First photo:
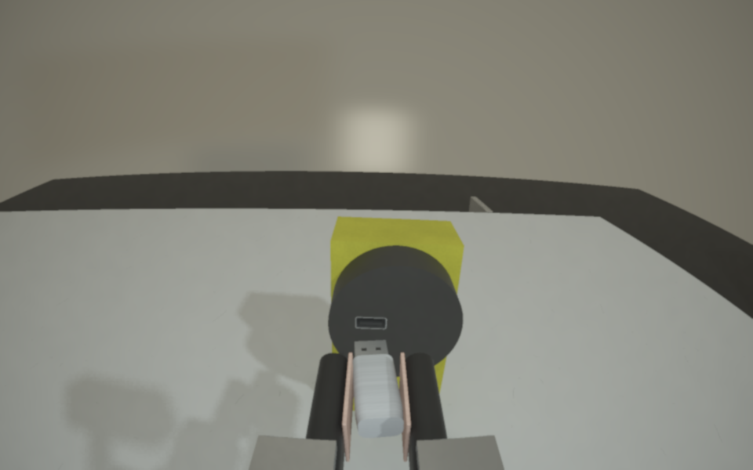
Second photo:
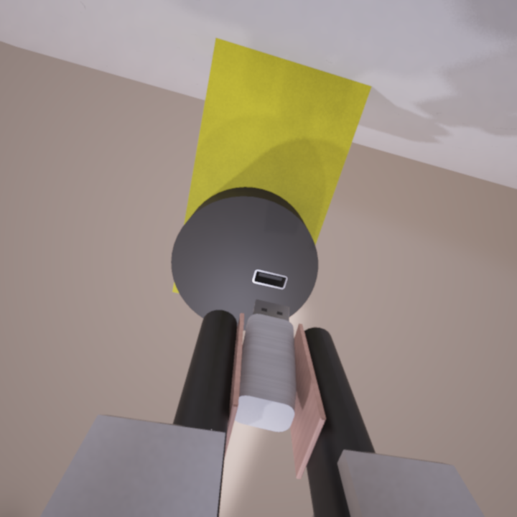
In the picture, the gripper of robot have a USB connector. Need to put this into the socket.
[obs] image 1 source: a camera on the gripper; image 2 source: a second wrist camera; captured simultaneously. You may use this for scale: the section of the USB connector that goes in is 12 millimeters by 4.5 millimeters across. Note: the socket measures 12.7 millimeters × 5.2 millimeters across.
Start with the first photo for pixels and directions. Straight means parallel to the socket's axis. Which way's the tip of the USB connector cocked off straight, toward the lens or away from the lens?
Away

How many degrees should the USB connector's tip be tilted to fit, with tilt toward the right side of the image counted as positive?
5°

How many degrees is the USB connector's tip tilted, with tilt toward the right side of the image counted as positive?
-5°

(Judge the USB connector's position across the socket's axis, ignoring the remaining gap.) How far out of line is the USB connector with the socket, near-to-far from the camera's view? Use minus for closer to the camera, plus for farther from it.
-2.0 mm
